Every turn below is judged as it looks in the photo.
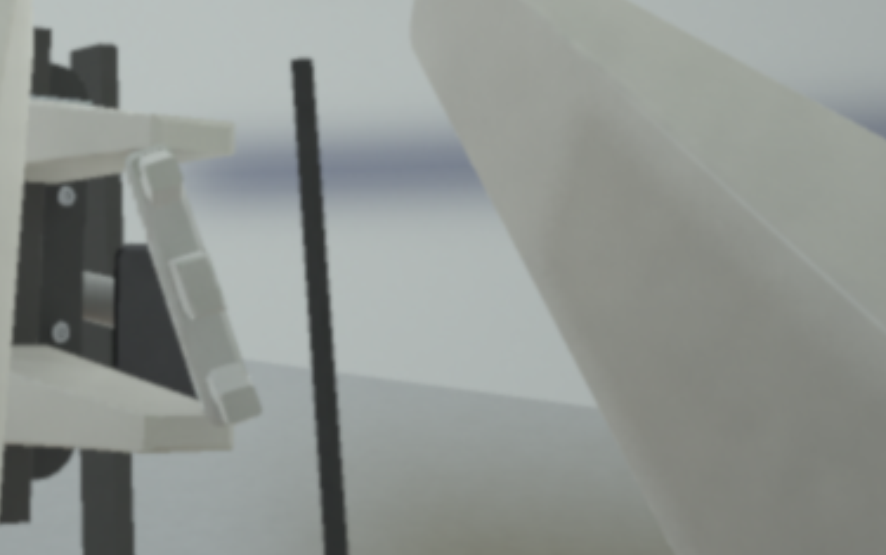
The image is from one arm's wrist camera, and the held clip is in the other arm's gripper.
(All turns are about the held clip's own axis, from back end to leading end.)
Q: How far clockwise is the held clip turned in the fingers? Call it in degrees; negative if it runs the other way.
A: -20
